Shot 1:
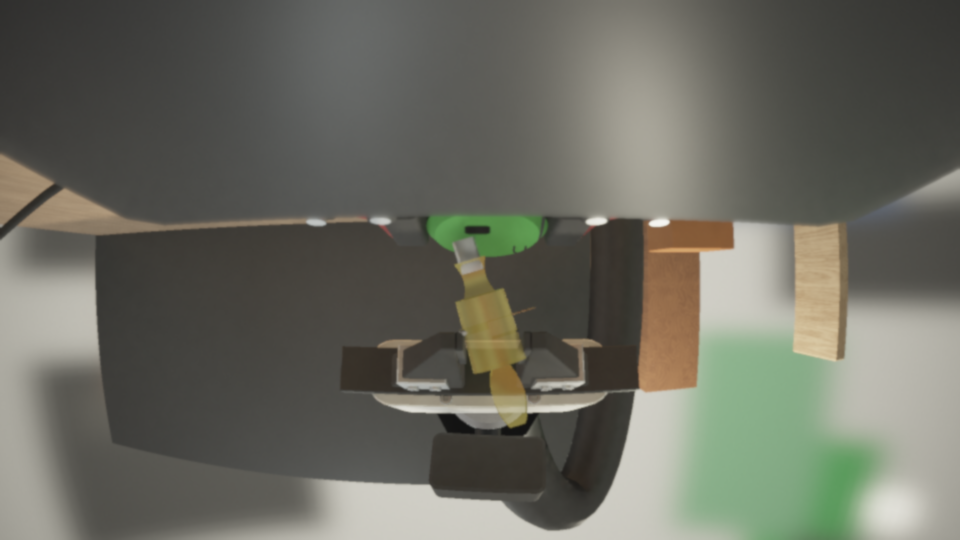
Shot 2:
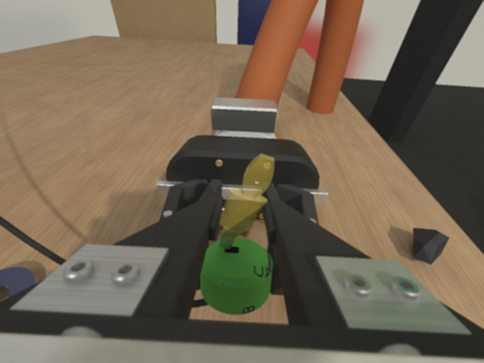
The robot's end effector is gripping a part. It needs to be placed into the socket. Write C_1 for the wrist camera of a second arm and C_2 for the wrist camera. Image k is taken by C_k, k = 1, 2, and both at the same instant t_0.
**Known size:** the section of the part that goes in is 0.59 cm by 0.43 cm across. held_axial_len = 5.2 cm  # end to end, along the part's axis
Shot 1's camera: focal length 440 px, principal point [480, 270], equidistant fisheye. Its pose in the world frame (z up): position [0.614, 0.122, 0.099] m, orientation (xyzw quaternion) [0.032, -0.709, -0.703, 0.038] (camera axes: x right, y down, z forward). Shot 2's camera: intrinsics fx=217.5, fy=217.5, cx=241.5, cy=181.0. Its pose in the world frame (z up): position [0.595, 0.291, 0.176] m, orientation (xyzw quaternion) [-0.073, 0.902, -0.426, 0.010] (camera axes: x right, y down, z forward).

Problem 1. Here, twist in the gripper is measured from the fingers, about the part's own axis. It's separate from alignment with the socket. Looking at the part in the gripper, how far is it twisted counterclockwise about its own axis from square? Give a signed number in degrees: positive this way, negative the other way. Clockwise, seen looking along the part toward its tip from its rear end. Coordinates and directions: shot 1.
-3
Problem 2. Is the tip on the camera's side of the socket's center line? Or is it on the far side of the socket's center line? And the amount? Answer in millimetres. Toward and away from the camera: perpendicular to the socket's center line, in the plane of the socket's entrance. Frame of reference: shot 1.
0 mm
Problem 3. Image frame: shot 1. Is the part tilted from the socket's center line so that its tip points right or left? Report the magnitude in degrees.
17° left
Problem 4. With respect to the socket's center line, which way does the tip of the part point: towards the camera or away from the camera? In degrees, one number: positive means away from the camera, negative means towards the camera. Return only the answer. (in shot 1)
-23
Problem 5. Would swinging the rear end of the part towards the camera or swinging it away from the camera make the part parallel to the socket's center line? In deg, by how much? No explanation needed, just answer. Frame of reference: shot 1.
23° towards
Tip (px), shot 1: [463, 239]
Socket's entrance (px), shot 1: [477, 230]
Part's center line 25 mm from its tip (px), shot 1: [490, 332]
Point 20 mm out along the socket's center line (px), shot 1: [477, 304]
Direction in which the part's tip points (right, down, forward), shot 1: [-0.28, -0.96, -0.03]
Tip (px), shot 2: [224, 244]
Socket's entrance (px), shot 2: [231, 249]
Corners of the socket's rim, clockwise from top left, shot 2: [225, 245], [239, 246], [238, 253], [223, 252]
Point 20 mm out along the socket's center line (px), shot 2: [233, 210]
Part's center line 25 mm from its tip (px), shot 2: [240, 210]
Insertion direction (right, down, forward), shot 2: [-0.05, 0.95, 0.32]
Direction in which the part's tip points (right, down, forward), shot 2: [-0.31, 0.70, 0.64]
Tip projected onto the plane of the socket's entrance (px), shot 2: [224, 249]
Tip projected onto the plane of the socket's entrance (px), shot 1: [463, 230]
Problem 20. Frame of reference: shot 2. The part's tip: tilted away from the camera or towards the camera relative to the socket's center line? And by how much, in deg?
24° away
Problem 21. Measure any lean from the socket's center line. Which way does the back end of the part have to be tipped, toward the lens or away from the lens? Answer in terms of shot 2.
Away from the lens
